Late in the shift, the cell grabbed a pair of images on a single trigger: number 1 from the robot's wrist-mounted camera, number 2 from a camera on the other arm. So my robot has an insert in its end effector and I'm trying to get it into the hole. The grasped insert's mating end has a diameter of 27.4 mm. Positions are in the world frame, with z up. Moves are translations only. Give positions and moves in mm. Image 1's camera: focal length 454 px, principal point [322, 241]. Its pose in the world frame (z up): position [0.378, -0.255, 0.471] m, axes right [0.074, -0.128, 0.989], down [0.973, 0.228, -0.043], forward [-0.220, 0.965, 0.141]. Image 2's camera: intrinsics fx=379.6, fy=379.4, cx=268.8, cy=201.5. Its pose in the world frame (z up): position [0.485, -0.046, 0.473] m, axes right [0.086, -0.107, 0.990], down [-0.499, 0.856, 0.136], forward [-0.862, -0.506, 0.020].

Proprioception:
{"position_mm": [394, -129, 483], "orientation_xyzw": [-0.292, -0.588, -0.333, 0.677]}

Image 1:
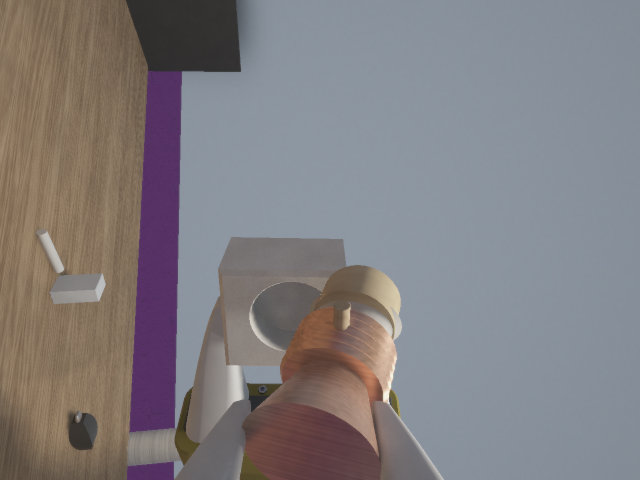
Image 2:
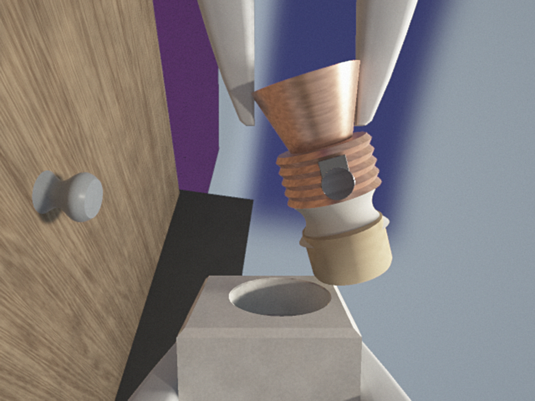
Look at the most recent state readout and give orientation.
[-0.292, -0.588, -0.333, 0.677]
